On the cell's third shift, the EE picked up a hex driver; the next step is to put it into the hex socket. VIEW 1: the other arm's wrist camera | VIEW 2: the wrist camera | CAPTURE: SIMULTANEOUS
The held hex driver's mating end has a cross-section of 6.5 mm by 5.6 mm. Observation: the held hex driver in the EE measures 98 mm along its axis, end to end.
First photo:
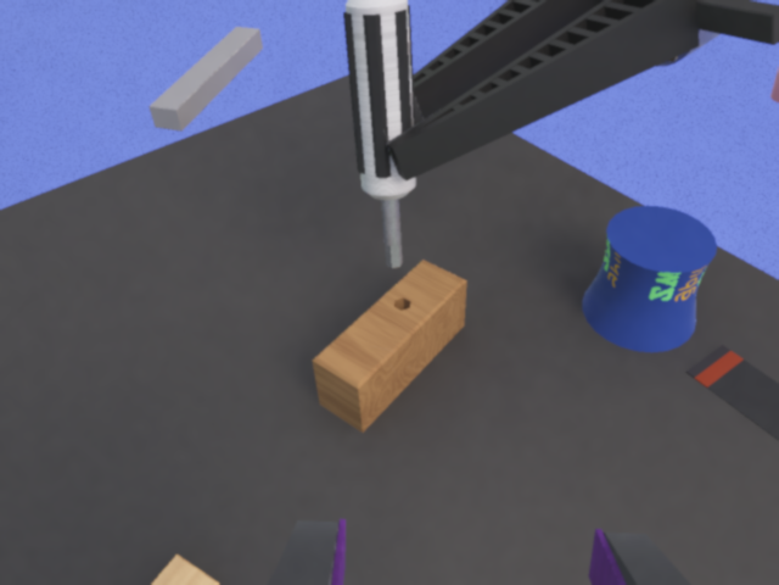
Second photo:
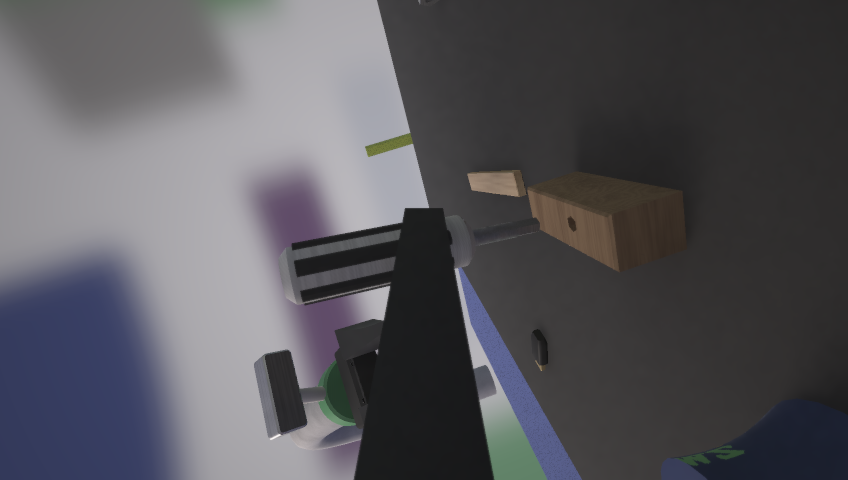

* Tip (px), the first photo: [394, 264]
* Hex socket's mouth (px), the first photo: [402, 304]
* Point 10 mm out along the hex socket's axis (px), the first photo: [401, 285]
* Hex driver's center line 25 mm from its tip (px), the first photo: [390, 205]
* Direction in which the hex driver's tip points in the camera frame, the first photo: [0.07, 0.85, 0.52]
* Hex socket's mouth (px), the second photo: [572, 224]
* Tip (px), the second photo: [536, 224]
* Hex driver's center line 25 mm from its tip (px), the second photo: [480, 236]
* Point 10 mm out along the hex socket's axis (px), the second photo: [549, 231]
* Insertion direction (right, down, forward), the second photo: [0.95, -0.31, 0.08]
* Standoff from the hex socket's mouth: 16.1 mm
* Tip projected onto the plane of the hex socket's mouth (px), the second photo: [573, 212]
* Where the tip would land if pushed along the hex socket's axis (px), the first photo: [395, 294]
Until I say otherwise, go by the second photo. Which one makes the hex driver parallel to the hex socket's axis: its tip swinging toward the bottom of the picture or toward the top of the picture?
Up
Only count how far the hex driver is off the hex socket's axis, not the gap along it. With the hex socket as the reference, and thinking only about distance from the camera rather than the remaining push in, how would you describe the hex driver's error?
Closer to the camera than the target
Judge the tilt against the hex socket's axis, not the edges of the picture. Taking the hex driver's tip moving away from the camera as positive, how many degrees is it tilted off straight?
12°
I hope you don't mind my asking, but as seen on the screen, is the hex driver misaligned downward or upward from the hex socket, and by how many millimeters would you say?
Upward, 4.2 mm
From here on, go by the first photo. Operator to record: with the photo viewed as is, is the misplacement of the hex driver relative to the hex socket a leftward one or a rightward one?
Leftward
